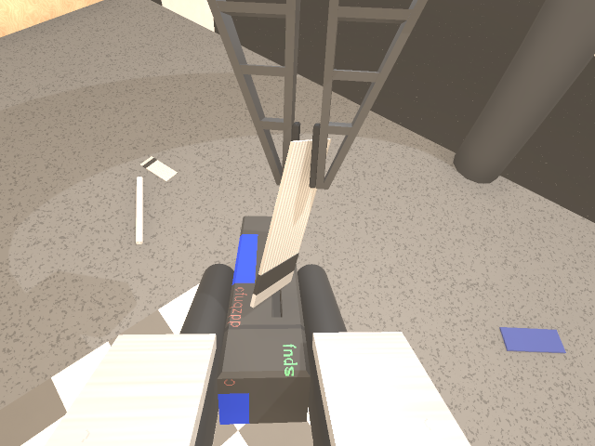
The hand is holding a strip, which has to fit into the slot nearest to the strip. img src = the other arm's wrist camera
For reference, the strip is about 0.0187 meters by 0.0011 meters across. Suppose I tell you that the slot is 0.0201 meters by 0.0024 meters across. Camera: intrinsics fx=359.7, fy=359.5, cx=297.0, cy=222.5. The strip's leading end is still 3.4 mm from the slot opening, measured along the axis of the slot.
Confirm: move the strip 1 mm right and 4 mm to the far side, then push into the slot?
No. Tilt the strip's tail end 11° left, pivoting on its tip. Turn it 36° counterclockwise, as seen from its tail end. Then make that move, and push it straight in.
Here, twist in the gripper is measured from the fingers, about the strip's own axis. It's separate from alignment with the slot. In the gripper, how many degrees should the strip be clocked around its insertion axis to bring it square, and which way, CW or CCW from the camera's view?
25° CCW
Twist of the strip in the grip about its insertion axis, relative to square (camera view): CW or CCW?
CW
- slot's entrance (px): [276, 293]
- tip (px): [271, 292]
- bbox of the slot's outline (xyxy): [272, 275, 281, 316]
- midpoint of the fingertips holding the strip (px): [303, 184]
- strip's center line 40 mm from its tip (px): [308, 155]
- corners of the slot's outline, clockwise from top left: [272, 275], [279, 275], [281, 316], [272, 316]
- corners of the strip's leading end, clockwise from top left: [249, 305], [287, 279], [290, 281], [253, 308]
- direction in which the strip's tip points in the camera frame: [-0.25, 0.89, 0.39]
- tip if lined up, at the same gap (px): [276, 284]
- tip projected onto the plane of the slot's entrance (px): [271, 302]
